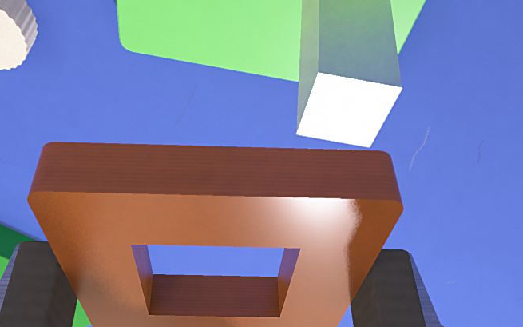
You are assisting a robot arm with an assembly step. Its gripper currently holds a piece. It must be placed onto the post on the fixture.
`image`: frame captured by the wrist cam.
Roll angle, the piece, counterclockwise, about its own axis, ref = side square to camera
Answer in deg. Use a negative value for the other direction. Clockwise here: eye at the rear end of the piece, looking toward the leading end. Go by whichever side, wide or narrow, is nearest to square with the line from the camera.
0
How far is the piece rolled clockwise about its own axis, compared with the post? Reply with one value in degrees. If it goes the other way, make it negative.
-6
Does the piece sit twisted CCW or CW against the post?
It sits twisted 6° CCW.
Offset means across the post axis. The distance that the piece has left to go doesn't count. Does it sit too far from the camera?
No.
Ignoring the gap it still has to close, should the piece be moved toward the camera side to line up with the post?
No
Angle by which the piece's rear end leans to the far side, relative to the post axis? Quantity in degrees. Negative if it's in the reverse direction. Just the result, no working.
0
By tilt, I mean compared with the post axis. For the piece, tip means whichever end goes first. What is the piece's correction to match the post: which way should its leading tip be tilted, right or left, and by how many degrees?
Right, 6 degrees
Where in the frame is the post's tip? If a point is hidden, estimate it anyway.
(345, 112)
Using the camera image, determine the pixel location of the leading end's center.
(216, 241)
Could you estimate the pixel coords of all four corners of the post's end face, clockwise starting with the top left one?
(318, 72), (402, 87), (369, 146), (296, 134)
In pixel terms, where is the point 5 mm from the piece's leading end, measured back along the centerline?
(215, 266)
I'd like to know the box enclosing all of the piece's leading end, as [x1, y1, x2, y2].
[37, 139, 396, 303]
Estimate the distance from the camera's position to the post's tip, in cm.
12.4 cm
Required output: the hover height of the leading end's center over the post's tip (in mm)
46.9 mm
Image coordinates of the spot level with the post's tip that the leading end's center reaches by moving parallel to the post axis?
(240, 69)
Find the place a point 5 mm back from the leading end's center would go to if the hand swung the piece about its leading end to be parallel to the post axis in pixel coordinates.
(212, 266)
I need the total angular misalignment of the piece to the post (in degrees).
6°
